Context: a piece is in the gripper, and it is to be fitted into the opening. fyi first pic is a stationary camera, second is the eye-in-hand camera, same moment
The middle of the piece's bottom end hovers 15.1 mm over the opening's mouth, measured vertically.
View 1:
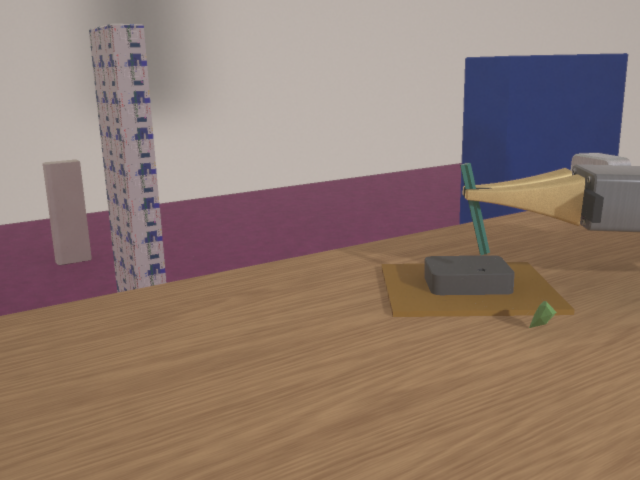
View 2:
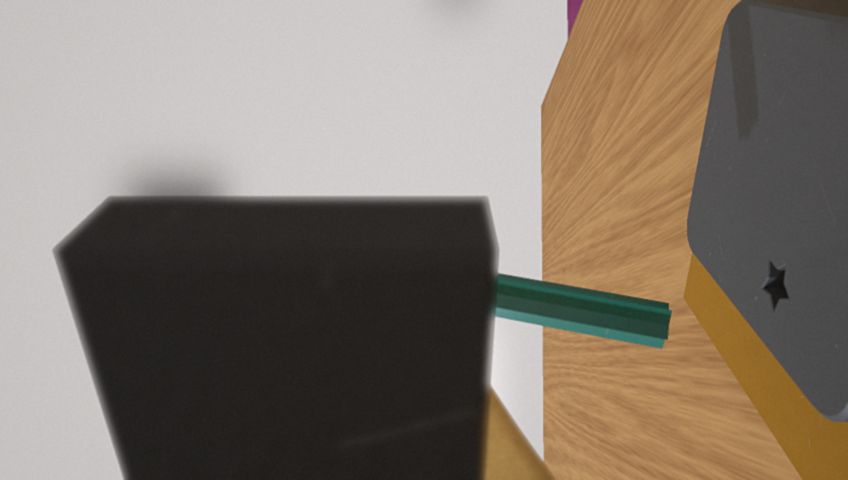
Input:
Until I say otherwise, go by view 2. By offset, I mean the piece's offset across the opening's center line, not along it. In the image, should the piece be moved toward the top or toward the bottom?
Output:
Top
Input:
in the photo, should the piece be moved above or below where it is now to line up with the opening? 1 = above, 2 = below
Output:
1
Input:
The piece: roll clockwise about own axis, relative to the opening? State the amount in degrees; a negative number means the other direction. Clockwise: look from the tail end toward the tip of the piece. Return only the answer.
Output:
3
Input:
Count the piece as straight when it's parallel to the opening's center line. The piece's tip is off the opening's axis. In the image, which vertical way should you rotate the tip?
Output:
Up
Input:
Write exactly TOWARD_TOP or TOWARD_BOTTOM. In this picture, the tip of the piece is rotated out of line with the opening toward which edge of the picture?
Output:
TOWARD_BOTTOM
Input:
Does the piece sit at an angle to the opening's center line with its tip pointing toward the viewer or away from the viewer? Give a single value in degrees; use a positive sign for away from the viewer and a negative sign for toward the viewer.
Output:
-10
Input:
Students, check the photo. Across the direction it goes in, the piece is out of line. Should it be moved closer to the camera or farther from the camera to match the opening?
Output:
Closer
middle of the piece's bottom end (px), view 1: (484, 253)
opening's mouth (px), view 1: (482, 269)
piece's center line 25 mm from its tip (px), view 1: (477, 221)
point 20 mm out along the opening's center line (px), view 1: (483, 244)
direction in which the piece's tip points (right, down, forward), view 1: [0.26, 0.95, 0.19]
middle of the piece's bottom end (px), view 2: (666, 325)
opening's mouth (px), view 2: (775, 284)
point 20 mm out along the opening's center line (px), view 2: (644, 282)
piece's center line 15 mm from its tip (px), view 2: (573, 308)
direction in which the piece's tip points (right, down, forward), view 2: [0.96, 0.16, -0.23]
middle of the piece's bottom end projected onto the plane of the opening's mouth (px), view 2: (761, 327)
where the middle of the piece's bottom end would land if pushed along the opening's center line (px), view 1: (483, 273)
